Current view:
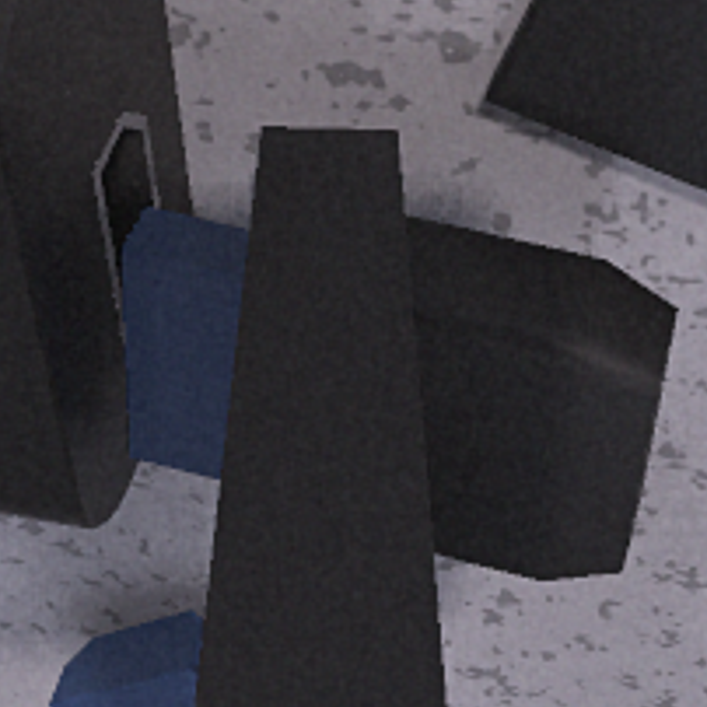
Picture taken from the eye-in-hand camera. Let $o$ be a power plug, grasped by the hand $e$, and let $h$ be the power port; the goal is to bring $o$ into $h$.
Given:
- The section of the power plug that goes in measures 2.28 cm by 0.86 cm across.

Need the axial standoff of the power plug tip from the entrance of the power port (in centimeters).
0.27 cm
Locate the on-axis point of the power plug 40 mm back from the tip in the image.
[635, 439]
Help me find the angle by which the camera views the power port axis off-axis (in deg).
73°
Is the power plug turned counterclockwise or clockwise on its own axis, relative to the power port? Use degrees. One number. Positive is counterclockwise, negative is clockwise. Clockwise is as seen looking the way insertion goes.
-6
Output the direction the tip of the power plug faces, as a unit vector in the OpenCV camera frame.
[-0.96, -0.21, 0.16]
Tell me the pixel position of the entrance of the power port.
[135, 239]
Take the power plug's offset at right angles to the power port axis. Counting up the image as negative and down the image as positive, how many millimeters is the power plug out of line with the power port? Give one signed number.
+6.4 mm
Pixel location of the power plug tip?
[144, 321]
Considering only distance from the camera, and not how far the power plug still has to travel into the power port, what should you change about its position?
Move it farther from the camera
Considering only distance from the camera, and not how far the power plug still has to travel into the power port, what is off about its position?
It is too close to the camera
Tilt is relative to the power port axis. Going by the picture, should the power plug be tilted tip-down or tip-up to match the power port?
tip-down
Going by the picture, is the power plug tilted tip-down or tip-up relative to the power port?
tip-up
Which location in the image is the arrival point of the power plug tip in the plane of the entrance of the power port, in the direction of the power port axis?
[111, 316]
